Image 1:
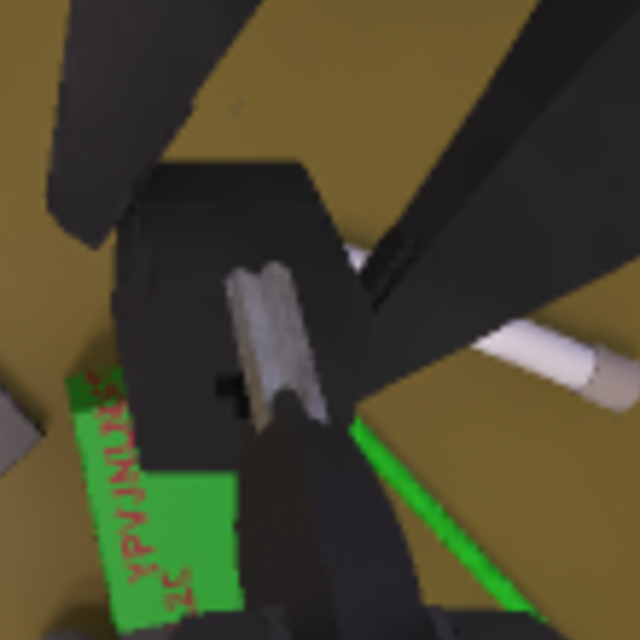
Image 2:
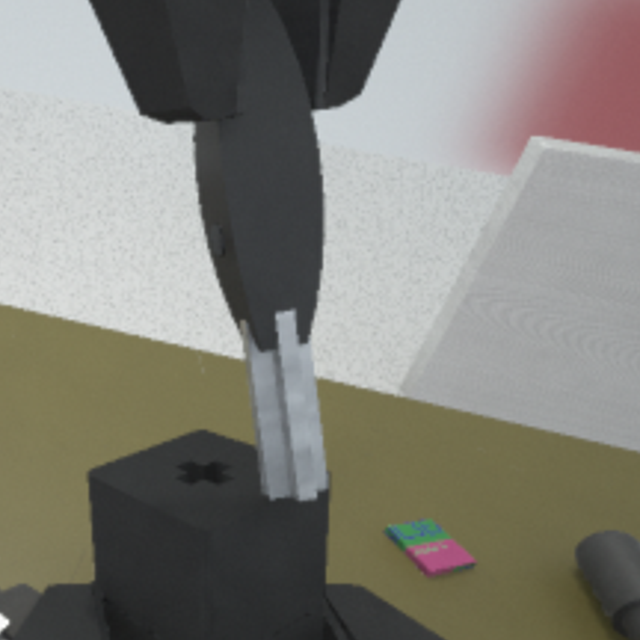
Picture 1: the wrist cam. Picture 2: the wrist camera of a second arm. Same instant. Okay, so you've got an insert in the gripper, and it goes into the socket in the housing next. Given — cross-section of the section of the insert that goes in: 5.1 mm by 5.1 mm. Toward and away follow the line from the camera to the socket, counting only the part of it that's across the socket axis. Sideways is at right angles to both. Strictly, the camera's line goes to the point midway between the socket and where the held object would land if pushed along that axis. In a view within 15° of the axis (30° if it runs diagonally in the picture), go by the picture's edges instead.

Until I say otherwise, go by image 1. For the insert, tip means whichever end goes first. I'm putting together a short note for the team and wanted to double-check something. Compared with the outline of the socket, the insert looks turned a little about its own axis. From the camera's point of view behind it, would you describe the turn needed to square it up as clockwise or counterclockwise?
Counterclockwise
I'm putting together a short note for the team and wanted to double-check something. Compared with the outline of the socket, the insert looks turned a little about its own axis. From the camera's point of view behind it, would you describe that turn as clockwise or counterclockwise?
Clockwise
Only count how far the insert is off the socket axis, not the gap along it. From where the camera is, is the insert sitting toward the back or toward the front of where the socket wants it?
front
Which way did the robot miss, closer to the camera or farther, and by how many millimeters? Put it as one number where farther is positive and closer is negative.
-9.5 mm
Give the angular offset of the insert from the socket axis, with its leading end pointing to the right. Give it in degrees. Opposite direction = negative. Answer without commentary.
4
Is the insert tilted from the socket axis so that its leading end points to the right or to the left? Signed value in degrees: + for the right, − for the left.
4
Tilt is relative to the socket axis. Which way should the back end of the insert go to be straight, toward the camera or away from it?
Toward the camera, by 9°.
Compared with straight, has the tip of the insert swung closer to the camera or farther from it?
closer
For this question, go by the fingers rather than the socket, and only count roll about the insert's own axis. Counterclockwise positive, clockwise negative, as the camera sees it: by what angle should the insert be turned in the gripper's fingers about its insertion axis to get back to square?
29°
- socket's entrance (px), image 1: [251, 387]
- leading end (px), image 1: [258, 286]
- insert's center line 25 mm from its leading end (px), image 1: [321, 555]
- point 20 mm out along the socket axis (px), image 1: [306, 560]
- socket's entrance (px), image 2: [203, 472]
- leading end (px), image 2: [295, 492]
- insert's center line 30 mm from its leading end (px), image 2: [250, 136]
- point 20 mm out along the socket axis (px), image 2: [200, 268]
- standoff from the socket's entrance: 1.1 mm
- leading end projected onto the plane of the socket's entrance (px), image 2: [295, 503]
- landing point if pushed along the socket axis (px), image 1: [255, 278]
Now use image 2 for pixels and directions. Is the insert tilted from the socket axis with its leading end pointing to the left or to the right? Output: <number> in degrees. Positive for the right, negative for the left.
7
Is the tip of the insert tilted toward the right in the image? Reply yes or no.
yes
